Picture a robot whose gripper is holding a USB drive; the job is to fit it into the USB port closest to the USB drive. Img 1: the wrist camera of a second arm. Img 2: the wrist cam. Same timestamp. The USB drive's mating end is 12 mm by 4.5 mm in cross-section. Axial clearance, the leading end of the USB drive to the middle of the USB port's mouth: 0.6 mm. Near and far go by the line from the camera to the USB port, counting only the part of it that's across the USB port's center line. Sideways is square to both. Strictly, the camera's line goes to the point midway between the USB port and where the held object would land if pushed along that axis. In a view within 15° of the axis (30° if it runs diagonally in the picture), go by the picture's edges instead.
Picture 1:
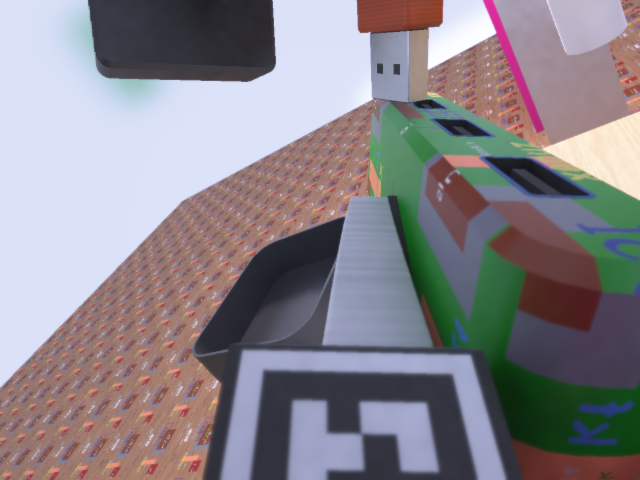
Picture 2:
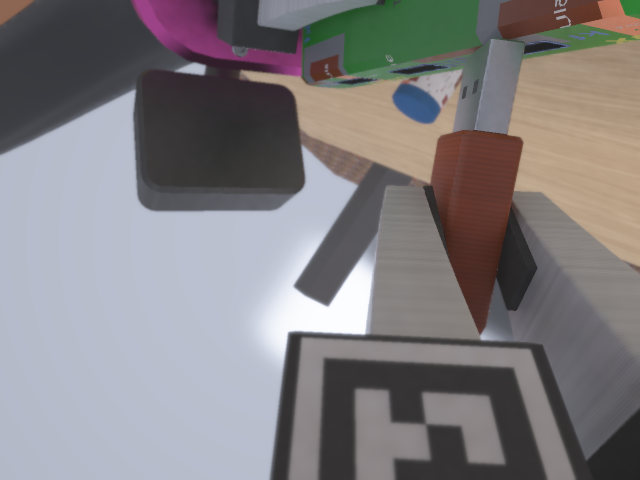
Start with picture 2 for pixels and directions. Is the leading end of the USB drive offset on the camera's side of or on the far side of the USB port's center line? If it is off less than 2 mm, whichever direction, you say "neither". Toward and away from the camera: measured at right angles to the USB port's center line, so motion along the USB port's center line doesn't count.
camera's side

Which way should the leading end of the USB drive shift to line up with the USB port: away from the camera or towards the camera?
away

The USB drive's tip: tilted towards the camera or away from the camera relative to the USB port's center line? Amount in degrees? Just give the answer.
4 degrees away

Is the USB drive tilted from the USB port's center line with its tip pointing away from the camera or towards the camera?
away

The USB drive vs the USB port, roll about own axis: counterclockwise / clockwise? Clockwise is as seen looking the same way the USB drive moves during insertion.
counterclockwise

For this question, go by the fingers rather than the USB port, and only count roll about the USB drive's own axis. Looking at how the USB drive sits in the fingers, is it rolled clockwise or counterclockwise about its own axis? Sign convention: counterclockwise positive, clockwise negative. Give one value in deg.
0

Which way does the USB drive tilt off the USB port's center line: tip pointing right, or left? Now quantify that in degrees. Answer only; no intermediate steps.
4 degrees right

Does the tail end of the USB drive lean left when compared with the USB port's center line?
yes
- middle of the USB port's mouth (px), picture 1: (425, 103)
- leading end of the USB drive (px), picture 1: (398, 99)
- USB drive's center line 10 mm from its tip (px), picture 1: (398, 42)
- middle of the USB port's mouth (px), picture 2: (518, 50)
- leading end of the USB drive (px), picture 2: (493, 50)
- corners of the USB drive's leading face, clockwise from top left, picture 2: (465, 57), (492, 36), (526, 41), (494, 61)
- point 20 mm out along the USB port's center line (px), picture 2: (501, 187)
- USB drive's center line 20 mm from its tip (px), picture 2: (466, 191)
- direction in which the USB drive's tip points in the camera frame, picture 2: [0.13, -0.98, -0.17]
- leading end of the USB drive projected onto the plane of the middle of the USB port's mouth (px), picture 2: (493, 45)
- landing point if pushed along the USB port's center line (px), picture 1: (398, 102)

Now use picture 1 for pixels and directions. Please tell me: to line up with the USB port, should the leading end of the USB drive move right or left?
right

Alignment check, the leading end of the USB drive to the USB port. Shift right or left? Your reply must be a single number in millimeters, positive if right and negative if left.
5.1
